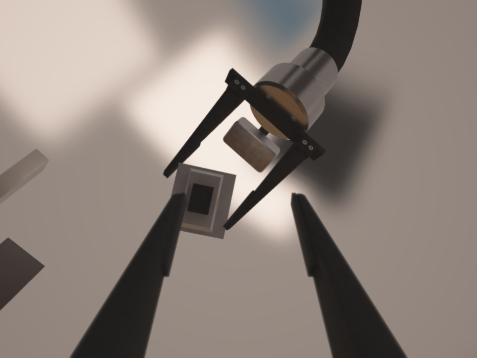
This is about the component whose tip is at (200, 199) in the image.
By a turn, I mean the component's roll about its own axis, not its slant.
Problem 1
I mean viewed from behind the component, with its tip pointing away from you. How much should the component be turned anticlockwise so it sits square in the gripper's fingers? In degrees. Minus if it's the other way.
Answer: 30
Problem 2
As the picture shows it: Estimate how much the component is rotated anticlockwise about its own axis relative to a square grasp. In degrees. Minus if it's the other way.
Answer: 30
